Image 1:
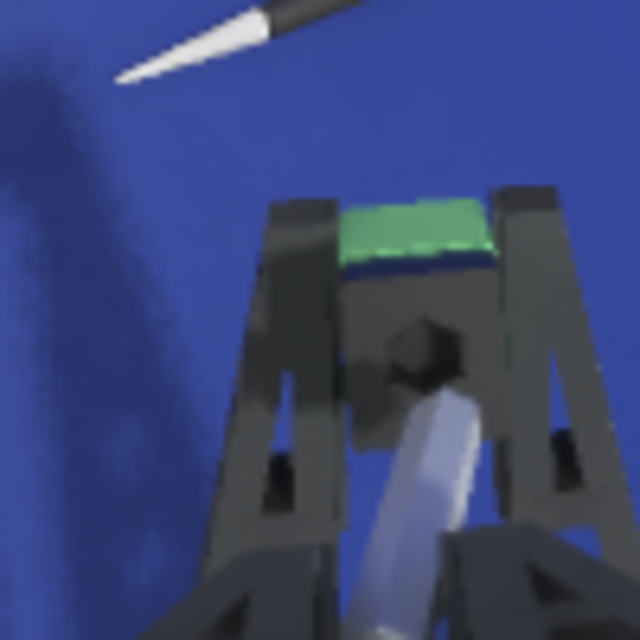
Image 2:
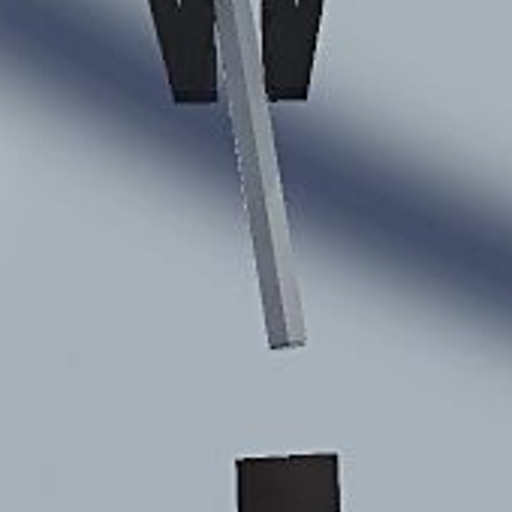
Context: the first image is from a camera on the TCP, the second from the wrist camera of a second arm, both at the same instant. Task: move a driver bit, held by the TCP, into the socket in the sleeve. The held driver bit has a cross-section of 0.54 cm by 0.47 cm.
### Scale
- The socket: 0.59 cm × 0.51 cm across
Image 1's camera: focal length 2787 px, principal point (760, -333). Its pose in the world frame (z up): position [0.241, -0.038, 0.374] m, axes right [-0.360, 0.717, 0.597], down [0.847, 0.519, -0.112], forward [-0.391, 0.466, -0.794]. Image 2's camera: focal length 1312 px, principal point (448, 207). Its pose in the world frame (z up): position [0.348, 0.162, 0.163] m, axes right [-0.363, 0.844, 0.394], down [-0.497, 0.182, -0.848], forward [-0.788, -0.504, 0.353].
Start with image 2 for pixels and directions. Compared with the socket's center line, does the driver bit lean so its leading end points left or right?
Right

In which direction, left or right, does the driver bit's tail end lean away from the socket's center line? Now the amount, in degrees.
Left, 7°

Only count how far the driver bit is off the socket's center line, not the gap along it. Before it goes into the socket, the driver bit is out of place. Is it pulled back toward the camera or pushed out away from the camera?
Pulled back

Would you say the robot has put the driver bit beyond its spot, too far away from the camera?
No

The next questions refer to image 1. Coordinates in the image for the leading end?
(445, 424)

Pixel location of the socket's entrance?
(425, 360)

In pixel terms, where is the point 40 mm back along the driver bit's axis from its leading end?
(391, 629)

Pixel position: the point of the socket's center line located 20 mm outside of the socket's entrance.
(435, 434)

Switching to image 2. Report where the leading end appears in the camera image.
(288, 347)

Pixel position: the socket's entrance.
(285, 458)

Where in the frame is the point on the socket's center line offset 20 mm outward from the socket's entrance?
(278, 297)

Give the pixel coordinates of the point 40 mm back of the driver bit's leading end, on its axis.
(238, 46)

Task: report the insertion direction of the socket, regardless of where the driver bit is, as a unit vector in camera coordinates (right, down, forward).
[0.07, 0.97, -0.22]

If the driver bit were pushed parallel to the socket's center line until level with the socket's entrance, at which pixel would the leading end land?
(293, 457)

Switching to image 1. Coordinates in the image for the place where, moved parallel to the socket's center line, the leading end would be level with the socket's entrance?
(438, 375)

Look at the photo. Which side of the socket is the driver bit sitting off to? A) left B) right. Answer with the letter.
B

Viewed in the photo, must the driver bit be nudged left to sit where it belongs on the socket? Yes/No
Yes
